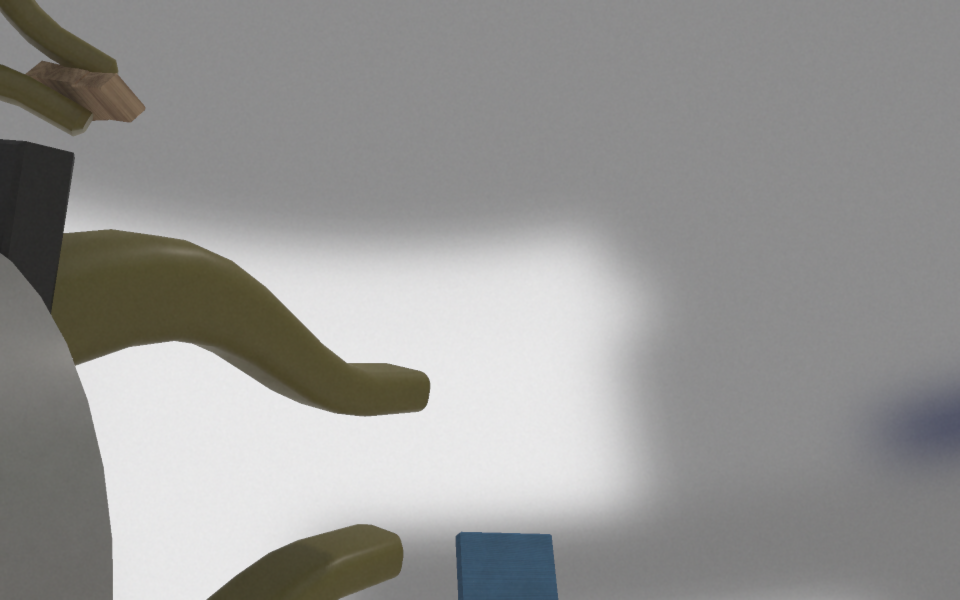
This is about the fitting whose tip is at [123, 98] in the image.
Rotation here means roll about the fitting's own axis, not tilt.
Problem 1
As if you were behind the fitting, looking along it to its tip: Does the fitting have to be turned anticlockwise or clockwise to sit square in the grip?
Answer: clockwise

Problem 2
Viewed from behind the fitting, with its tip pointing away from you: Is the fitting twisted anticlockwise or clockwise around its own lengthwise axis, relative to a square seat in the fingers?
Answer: anticlockwise

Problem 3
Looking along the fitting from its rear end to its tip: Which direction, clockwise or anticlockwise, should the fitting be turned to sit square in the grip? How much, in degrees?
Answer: clockwise, 16 degrees

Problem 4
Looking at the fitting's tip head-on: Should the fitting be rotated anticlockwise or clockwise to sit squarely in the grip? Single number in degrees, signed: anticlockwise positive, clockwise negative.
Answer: 16
